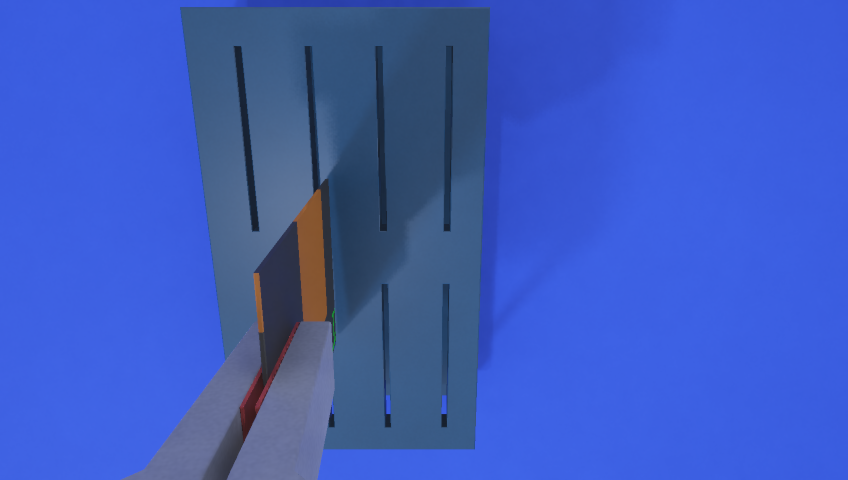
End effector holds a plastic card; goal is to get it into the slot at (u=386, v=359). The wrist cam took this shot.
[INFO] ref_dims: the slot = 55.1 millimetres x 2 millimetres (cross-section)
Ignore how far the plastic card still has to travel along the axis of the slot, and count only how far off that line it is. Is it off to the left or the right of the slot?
left
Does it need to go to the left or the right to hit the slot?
right
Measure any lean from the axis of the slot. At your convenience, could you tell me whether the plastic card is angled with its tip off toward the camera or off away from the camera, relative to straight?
Away
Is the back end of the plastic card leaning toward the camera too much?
Yes
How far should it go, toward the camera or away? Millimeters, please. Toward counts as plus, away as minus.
-30.5 mm
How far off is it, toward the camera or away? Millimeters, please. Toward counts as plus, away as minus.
+30.5 mm
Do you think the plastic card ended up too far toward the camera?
Yes
